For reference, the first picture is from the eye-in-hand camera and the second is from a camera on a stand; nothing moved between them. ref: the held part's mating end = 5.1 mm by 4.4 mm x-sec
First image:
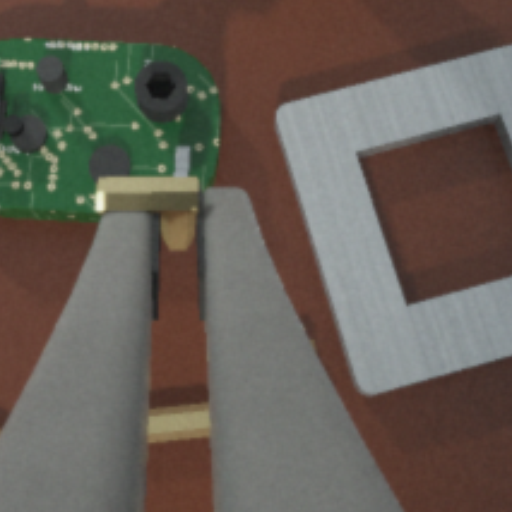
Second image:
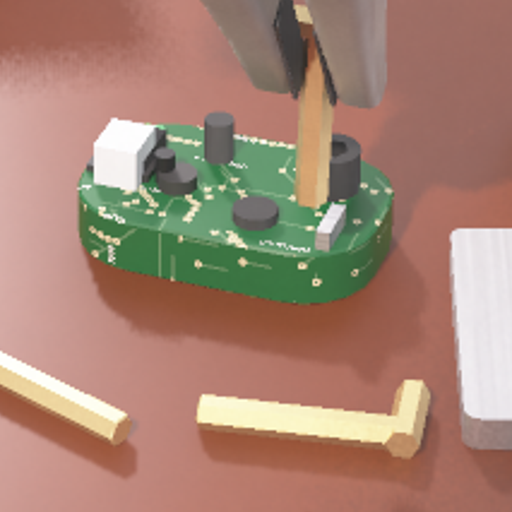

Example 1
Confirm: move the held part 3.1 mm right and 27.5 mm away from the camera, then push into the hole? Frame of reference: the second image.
Not yet. Roll the held part 4° clockwise, as seen from its back end. Then make that move, and slide it straight in.
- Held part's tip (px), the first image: [178, 236]
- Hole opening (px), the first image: [160, 85]
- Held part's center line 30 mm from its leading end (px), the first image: [178, 196]
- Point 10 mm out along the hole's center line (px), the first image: [158, 67]
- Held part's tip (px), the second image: [310, 200]
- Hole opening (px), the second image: [332, 148]
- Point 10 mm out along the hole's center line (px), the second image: [333, 94]
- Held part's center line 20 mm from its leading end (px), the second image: [317, 87]
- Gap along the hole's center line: 7.6 mm
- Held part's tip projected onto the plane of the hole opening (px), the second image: [309, 242]
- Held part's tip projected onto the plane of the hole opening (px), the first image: [179, 244]

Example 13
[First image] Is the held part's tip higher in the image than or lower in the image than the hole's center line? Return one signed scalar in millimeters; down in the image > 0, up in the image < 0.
27.5
